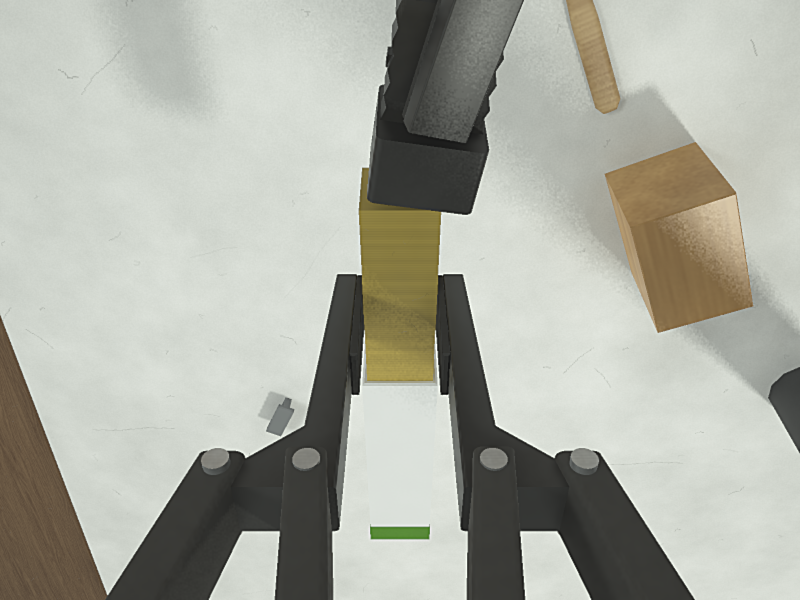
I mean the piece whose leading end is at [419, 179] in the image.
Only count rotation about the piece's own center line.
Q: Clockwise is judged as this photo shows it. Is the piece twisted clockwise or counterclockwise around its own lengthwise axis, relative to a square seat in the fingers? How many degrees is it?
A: Clockwise, 11.8 degrees

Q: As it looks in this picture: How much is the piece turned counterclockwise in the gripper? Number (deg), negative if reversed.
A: -11.8

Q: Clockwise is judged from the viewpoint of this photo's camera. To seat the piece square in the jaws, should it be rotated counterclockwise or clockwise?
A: Counterclockwise
